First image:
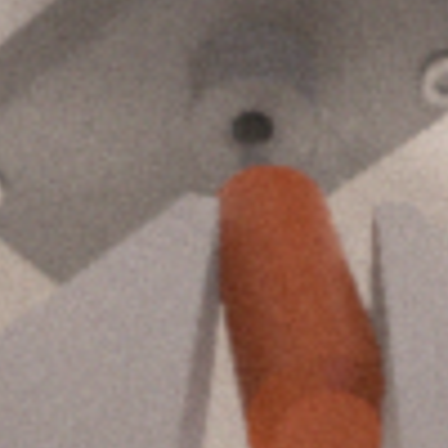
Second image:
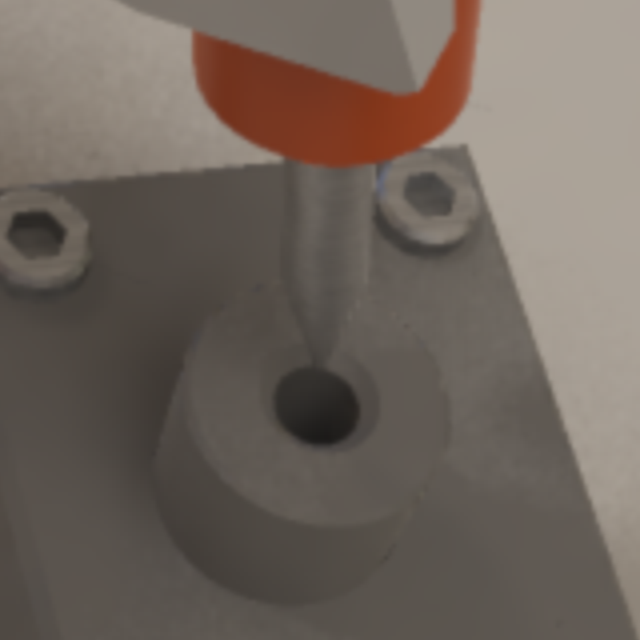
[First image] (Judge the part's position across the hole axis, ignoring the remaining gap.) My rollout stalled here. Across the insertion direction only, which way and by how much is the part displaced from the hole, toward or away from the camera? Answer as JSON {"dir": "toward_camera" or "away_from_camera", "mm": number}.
{"dir": "toward_camera", "mm": 0.7}
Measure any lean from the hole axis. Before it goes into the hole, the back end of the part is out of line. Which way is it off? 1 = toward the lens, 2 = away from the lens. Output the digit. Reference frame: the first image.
1
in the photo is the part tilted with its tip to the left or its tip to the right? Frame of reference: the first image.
left
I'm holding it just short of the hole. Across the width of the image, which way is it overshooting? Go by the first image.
To the left.
